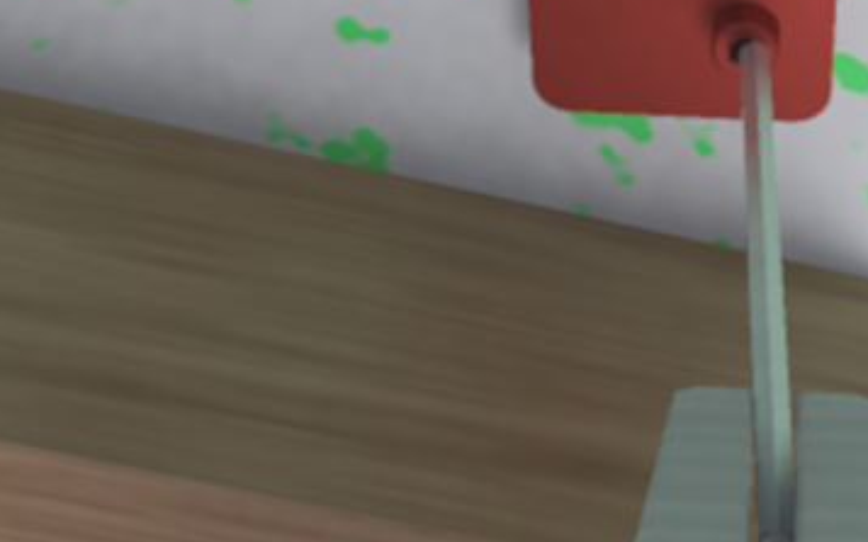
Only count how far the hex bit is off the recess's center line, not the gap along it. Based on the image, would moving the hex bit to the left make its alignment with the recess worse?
No
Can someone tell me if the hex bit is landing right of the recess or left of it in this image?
It's landing right of it.
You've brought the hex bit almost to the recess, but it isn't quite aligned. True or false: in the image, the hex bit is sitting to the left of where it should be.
False
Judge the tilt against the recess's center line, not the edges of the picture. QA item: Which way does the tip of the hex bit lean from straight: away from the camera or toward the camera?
The tip leans 3° away from the camera.
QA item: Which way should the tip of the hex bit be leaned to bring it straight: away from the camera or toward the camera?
The tip should be leaned 3° toward the camera.
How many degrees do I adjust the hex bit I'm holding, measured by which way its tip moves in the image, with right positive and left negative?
4°
